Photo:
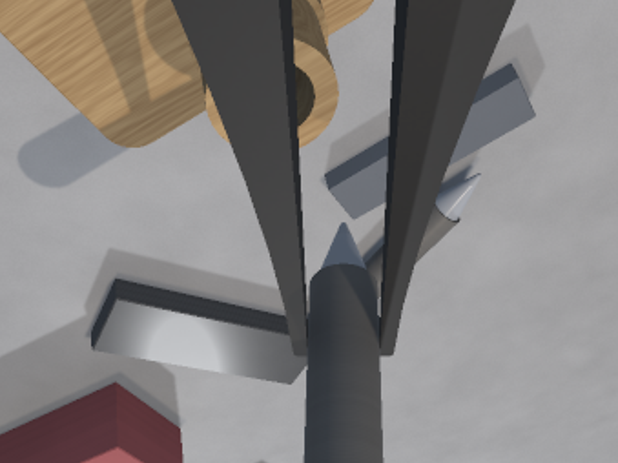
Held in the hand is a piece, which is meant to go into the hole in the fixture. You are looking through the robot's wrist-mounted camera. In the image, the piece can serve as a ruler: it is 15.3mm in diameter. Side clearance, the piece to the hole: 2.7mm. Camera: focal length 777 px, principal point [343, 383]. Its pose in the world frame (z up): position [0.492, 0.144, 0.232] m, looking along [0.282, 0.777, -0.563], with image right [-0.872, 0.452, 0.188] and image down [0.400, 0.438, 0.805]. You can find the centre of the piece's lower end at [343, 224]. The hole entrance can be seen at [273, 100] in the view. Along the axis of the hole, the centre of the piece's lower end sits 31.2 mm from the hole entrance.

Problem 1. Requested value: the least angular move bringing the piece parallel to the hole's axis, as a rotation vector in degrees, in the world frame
[-4, -10, 0]
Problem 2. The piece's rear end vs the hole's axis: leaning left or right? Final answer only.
Left
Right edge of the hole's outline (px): [314, 89]
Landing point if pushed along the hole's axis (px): [321, 142]
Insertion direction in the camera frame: [-0.19, -0.80, 0.56]
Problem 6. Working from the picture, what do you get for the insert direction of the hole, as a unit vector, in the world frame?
[0.00, 0.00, -1.00]
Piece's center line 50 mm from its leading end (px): [343, 402]
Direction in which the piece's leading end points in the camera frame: [0.00, -0.83, 0.56]
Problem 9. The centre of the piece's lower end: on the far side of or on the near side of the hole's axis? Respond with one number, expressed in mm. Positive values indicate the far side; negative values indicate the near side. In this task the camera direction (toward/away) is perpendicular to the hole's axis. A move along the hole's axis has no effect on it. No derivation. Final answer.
16
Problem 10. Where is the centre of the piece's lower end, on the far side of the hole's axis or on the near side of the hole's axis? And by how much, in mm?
Far side, 16 mm
